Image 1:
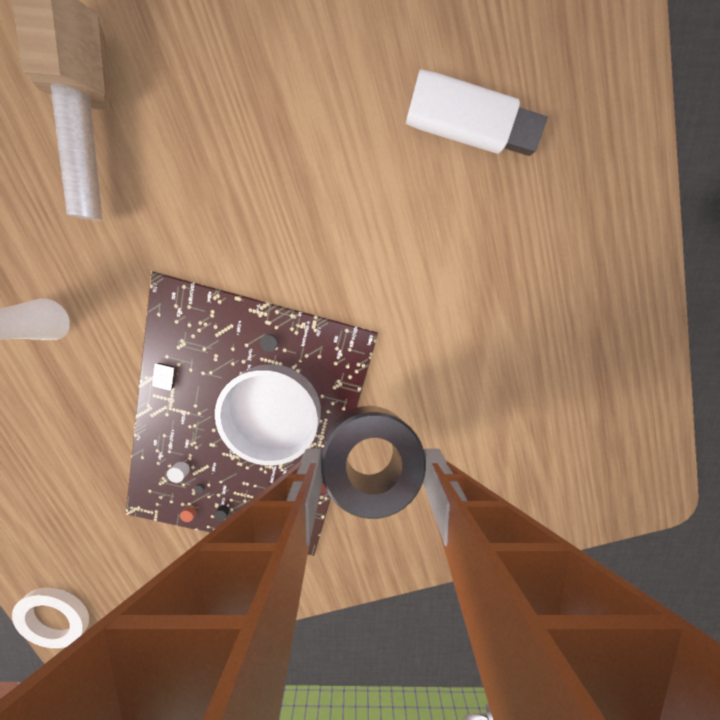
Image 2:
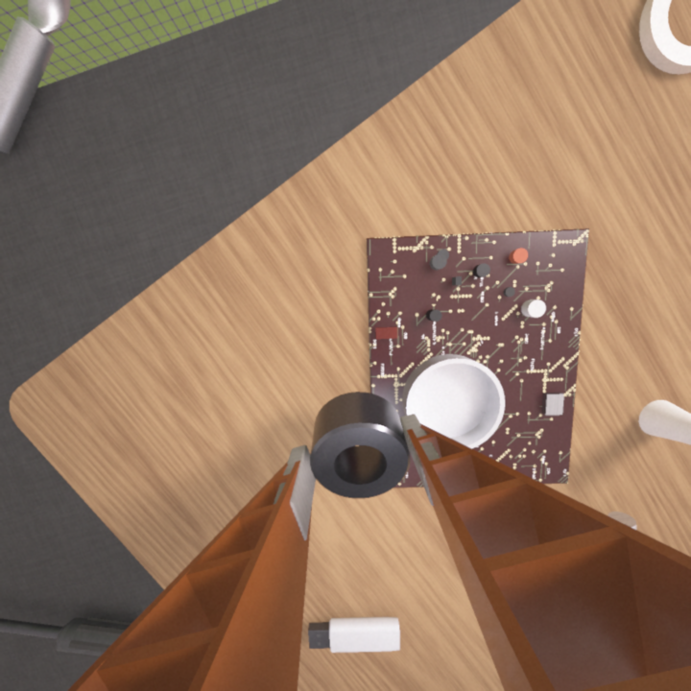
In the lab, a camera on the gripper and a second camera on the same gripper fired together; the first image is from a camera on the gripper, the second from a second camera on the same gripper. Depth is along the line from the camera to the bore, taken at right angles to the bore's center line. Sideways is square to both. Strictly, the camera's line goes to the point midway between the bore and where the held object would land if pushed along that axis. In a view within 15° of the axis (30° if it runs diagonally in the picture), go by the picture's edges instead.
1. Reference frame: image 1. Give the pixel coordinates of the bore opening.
(266, 419)

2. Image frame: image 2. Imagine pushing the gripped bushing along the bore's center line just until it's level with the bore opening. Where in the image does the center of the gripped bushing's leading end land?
(356, 417)

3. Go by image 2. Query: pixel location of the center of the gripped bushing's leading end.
(357, 428)

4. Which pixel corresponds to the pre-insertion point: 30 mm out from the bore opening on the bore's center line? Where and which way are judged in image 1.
(239, 457)

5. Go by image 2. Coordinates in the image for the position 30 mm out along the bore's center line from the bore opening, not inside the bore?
(486, 437)

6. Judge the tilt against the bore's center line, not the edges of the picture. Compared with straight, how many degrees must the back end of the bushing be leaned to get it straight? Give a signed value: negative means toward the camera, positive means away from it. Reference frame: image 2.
-14.6°

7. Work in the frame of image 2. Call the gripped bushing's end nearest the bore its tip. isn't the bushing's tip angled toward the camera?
yes

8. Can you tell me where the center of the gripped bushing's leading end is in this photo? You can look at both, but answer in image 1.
(369, 450)

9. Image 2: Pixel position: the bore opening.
(455, 406)

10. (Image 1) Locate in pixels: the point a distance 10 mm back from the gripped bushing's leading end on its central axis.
(371, 457)

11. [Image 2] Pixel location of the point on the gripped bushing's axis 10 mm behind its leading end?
(358, 445)

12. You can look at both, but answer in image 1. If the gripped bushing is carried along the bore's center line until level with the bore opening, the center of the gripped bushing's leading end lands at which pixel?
(368, 436)

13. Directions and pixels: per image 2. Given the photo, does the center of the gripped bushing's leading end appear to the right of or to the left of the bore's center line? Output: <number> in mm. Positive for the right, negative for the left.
-42.0

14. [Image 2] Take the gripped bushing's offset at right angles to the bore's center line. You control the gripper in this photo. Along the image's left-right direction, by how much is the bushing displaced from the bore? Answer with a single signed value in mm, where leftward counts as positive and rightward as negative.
+42.0 mm
